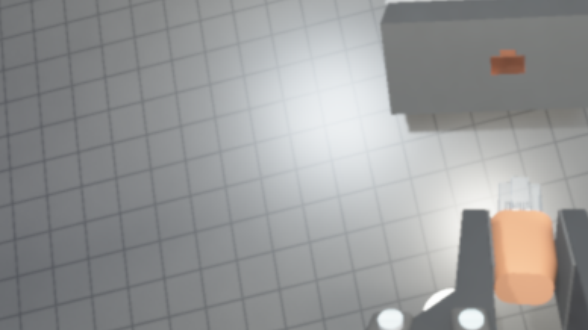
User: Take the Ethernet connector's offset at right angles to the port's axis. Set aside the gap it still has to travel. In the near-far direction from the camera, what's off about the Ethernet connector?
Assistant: It's too far from the camera.

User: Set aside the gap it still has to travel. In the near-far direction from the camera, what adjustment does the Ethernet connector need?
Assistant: Move it nearer the camera.

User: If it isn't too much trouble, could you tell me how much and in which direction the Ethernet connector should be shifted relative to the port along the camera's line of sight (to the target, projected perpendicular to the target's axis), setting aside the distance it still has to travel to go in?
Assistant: 14.6 mm toward the camera

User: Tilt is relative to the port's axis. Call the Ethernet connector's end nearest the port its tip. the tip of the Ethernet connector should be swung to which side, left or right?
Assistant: left

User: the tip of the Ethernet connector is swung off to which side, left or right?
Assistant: right

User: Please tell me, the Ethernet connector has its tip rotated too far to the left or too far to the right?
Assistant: Too far to the right.
